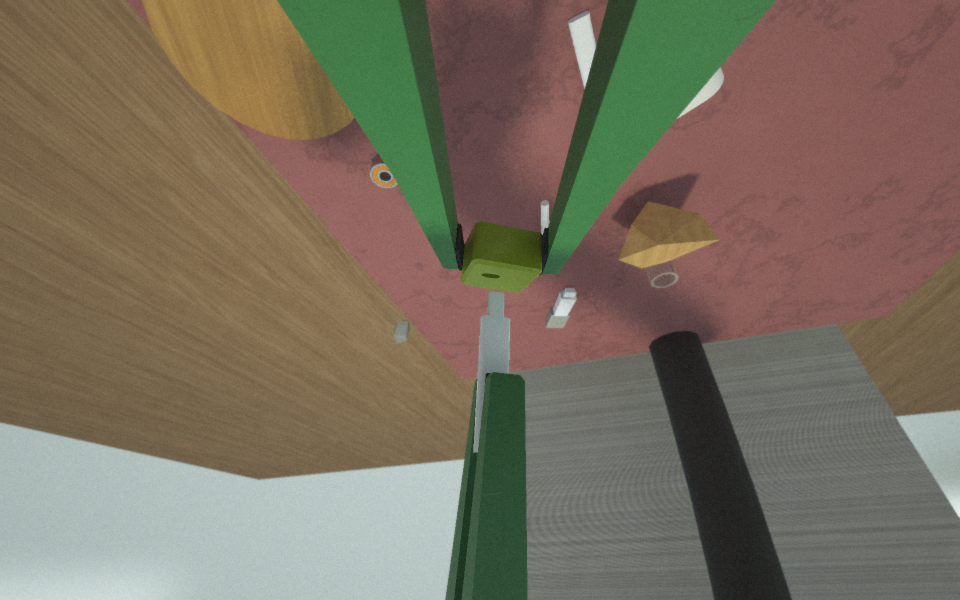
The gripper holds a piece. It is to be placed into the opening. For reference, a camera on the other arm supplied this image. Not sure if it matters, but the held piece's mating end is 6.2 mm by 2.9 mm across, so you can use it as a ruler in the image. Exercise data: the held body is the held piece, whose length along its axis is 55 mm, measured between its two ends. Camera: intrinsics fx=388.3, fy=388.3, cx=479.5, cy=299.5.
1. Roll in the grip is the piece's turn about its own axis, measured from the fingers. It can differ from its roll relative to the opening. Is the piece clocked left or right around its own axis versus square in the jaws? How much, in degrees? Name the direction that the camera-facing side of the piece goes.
Unclear from this view: somewhere between 16.0° left and 13.0° right. A closer look or another angle would help.
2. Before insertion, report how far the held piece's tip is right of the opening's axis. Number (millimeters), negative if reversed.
2.5
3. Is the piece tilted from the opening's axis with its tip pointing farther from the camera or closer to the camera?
Farther
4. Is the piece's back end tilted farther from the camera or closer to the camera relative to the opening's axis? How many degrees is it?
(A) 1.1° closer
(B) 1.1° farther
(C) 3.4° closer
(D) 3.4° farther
C
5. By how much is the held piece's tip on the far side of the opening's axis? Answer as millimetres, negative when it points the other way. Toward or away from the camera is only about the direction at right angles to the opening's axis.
0.7
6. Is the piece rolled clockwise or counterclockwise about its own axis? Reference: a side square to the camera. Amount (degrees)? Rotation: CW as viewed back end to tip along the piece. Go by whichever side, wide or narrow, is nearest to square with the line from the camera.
Hard to tell from this view: somewhere between 27.0° clockwise and 2.0° counterclockwise. I'd look again from closer, or from another side.
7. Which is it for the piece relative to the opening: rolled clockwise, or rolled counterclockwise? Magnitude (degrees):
Unclear from this view: somewhere between 21.0° clockwise and 8.0° counterclockwise. I'd look again from closer, or from another side.
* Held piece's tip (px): (496, 293)
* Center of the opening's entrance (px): (490, 276)
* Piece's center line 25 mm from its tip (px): (493, 359)
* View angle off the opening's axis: 68.0°
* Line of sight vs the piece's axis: 67.2°
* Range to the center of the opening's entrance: 14.6 cm
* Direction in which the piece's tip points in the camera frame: [0.05, -0.93, 0.37]
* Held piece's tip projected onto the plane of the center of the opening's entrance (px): (497, 277)
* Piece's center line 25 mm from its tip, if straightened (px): (492, 360)
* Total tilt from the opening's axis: 3.5°
